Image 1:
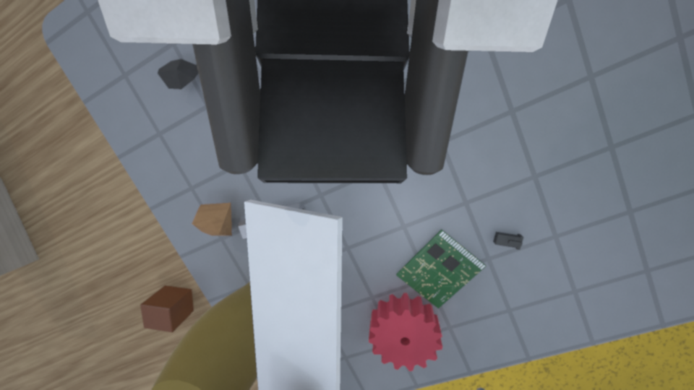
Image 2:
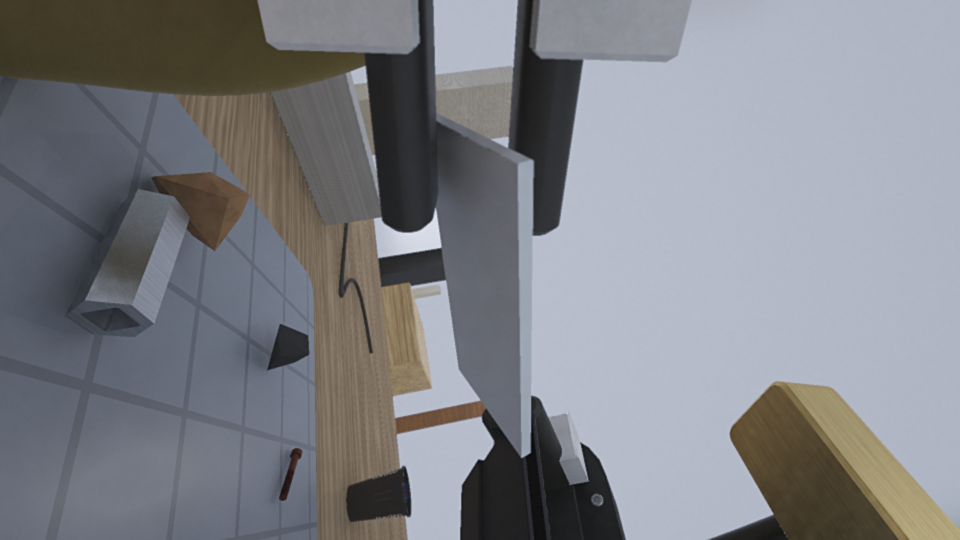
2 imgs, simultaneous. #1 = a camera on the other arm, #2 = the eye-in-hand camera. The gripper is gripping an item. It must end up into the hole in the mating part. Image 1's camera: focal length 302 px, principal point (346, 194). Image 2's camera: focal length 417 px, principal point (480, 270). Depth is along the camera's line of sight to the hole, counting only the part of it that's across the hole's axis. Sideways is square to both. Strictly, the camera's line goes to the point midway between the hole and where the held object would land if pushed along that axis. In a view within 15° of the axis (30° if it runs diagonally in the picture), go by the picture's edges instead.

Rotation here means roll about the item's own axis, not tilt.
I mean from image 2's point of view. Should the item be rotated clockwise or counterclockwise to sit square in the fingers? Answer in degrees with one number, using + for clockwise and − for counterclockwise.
30
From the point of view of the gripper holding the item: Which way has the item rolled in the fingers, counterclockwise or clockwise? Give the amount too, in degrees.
30° counterclockwise
